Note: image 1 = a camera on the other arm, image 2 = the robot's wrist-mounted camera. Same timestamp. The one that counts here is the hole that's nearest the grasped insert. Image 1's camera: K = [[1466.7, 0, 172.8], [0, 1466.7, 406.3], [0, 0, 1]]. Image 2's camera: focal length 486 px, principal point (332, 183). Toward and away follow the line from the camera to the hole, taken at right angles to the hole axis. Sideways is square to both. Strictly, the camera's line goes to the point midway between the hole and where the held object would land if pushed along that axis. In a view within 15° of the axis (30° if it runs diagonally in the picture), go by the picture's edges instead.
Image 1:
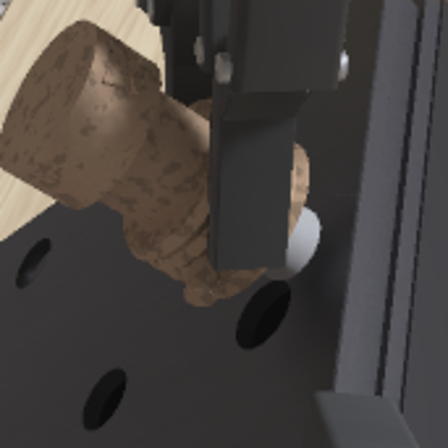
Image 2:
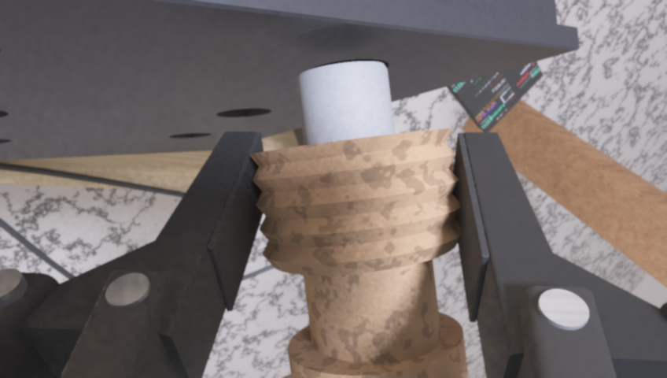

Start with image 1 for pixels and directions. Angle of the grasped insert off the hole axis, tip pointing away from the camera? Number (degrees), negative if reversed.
1.4
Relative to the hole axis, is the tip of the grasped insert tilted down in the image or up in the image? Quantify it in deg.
up, 3.0°
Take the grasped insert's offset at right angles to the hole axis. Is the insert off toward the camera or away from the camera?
toward the camera
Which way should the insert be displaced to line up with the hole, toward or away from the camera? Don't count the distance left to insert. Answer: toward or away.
away
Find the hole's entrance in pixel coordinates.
(262, 314)
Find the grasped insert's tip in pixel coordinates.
(294, 247)
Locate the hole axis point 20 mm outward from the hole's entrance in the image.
(185, 264)
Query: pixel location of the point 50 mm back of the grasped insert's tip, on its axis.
(85, 119)
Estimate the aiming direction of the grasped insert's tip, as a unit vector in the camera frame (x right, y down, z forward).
[0.78, 0.39, 0.49]
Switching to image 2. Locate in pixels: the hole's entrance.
(348, 69)
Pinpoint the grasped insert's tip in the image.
(341, 71)
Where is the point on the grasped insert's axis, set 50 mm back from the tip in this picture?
(377, 365)
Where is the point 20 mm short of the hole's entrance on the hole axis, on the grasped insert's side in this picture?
(357, 172)
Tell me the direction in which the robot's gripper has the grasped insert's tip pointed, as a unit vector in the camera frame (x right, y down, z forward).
[-0.13, -0.99, -0.05]
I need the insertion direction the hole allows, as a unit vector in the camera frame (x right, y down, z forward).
[-0.09, -1.00, -0.01]
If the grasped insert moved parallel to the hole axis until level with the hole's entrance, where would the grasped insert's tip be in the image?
(339, 51)
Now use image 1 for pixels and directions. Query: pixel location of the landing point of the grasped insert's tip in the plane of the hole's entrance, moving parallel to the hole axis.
(306, 255)
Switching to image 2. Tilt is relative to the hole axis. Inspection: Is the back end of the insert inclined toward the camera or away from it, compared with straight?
The back end is inclined 2.7° away from the camera.
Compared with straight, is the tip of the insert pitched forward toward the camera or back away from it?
The tip is pitched forward toward the camera.
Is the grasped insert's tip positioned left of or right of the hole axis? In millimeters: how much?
left, 1.4 mm
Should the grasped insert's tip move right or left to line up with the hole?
right
